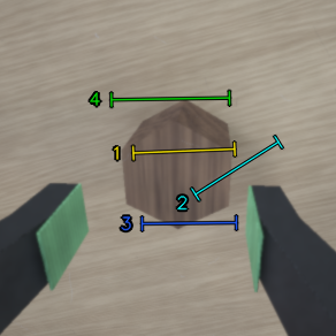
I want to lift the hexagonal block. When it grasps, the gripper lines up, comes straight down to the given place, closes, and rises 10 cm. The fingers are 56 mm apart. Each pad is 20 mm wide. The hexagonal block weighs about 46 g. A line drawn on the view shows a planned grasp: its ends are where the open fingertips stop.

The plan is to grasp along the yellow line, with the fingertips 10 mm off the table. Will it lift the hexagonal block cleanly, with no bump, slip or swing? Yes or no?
Yes
